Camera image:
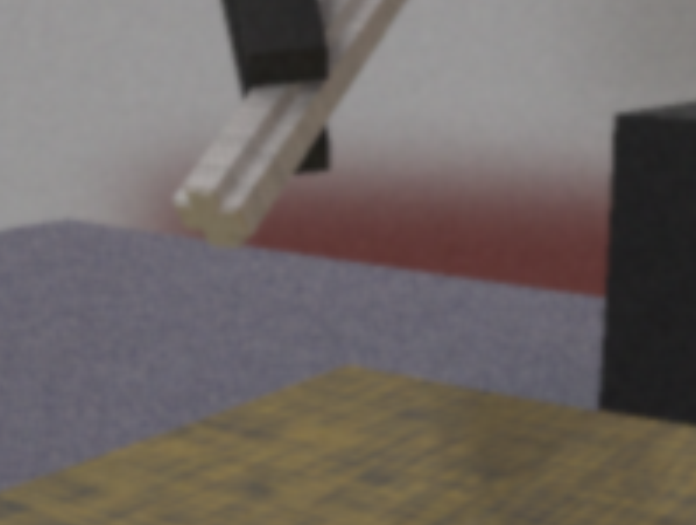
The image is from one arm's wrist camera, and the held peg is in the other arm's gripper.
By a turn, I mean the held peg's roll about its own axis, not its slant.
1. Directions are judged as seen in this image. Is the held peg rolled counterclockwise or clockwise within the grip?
Counterclockwise
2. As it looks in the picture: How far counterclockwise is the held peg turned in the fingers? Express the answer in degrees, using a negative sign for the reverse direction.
16.2
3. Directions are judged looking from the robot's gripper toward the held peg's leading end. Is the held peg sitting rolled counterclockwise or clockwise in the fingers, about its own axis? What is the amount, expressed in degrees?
16.2 degrees clockwise
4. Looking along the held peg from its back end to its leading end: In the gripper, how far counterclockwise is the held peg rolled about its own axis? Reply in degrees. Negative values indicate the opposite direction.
-16.2
